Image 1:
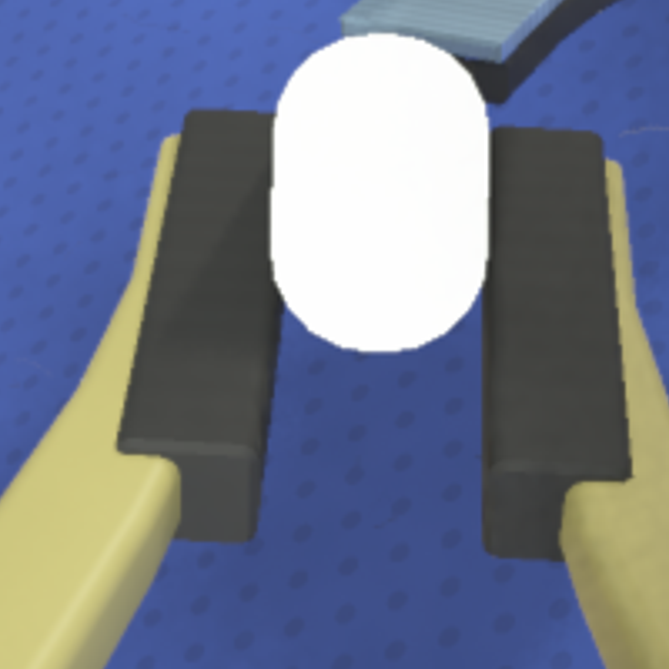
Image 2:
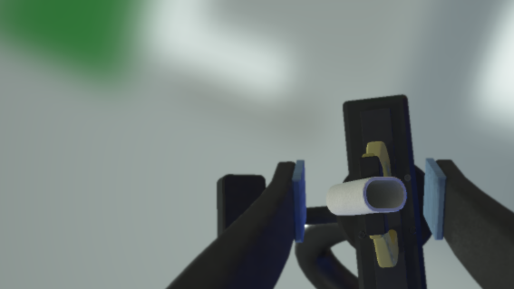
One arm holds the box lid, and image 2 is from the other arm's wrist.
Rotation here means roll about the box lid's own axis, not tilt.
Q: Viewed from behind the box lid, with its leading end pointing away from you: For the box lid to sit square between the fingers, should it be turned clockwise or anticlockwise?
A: Clockwise

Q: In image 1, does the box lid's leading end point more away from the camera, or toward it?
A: Away

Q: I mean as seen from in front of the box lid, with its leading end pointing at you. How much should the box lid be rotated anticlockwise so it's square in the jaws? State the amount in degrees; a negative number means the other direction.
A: 2

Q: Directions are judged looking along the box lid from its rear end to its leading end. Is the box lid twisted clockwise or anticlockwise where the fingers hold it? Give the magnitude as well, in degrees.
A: 2° anticlockwise
